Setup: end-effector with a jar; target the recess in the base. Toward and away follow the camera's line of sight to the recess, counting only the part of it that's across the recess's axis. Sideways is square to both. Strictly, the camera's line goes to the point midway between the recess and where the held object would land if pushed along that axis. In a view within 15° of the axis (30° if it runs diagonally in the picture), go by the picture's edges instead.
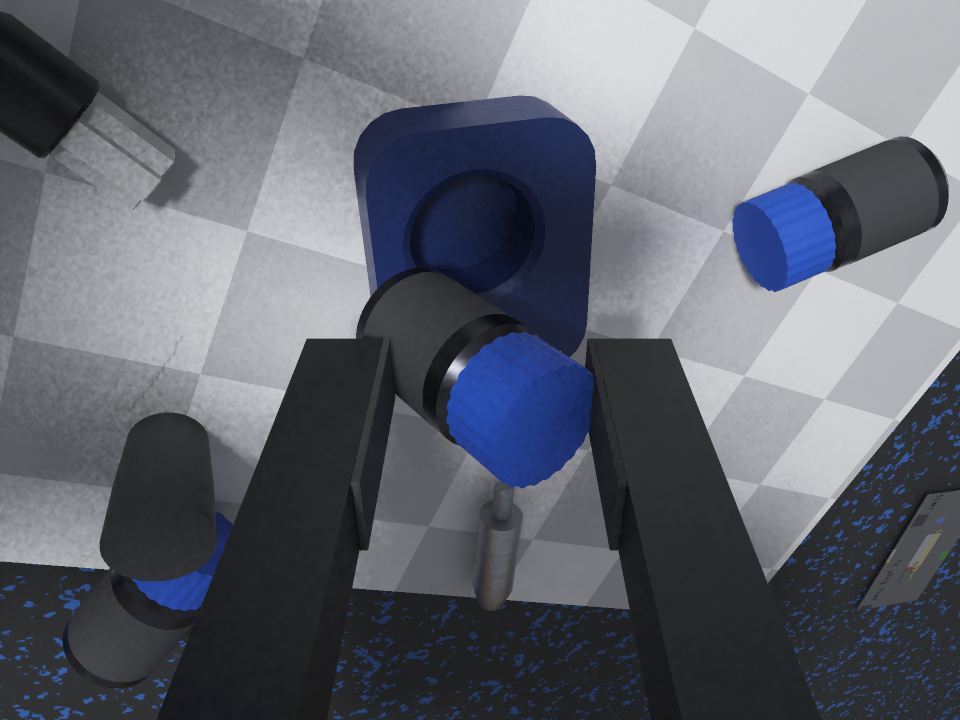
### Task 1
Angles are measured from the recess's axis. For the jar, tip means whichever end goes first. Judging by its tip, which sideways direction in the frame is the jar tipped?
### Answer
Left

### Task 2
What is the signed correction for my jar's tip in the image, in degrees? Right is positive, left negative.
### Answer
20°

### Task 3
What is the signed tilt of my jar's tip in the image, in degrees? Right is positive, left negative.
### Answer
-20°

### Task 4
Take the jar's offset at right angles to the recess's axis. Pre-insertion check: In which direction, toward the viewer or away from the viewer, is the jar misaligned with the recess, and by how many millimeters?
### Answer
Away from the viewer, 5 mm

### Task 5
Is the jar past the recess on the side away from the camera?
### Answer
Yes

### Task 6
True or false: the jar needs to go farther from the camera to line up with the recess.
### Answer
False

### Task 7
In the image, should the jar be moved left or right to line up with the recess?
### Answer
Right

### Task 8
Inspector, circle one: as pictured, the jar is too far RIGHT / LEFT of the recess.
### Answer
Left

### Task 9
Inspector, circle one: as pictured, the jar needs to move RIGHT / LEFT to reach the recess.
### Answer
Right
